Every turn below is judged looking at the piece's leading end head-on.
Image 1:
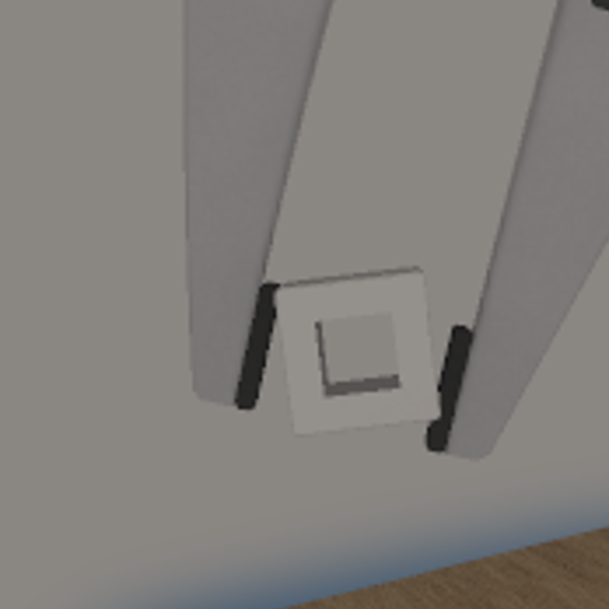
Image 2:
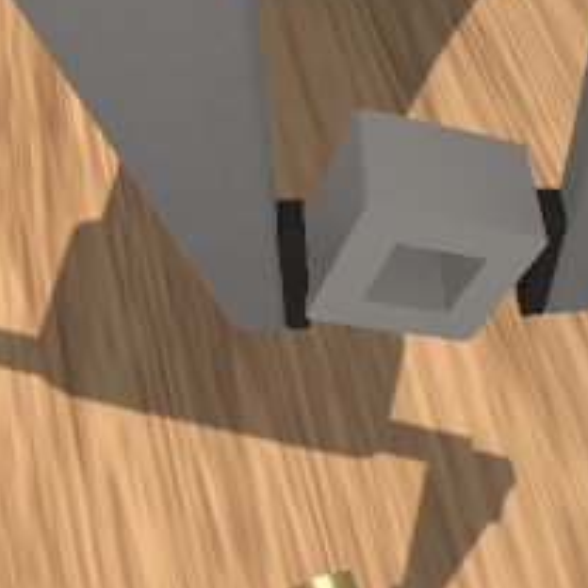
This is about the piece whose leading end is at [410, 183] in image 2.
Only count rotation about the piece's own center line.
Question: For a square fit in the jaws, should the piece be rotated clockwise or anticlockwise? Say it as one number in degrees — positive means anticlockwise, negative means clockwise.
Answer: -20
